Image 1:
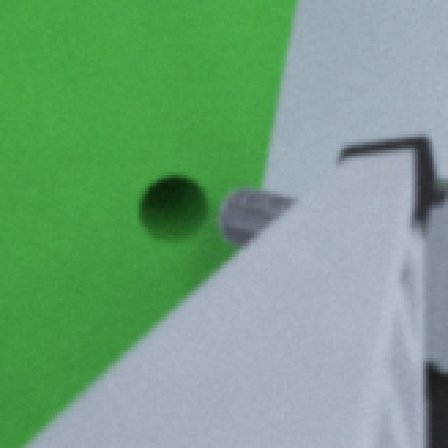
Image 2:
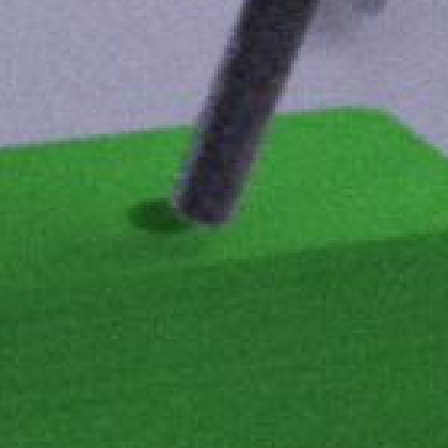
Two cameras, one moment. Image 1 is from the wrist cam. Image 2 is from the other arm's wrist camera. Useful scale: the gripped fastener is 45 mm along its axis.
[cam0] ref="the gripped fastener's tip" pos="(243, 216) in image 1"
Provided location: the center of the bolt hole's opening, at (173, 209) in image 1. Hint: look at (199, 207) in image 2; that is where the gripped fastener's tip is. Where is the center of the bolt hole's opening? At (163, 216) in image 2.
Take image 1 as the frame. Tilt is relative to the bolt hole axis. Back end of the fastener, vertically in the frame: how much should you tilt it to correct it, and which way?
7°, down
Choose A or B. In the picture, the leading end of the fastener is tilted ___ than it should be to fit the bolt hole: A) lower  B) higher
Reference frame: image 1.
A
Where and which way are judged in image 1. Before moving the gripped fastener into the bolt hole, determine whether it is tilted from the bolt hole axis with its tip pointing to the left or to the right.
Left
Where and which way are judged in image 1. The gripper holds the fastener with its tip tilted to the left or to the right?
The tip is tilted to the left.
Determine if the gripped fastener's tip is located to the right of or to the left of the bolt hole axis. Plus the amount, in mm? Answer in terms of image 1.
8.2 mm right
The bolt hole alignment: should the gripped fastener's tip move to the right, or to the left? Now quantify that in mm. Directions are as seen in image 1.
8.2 mm left
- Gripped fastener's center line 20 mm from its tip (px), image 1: (332, 241)
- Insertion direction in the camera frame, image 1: [-0.45, -0.34, 0.82]
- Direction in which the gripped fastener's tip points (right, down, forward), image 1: [-0.70, -0.16, 0.70]
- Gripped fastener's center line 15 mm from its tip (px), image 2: (240, 104)
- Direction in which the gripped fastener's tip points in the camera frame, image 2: [-0.25, 0.86, 0.45]
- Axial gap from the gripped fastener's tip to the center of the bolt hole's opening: 4.6 mm
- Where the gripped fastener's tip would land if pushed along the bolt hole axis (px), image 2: (198, 243)
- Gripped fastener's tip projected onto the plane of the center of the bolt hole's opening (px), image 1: (235, 205)
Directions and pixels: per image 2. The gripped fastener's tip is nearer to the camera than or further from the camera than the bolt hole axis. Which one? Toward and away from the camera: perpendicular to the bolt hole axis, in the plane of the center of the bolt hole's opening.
Nearer
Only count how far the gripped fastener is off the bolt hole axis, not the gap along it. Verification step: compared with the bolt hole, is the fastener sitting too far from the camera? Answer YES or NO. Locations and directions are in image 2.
NO
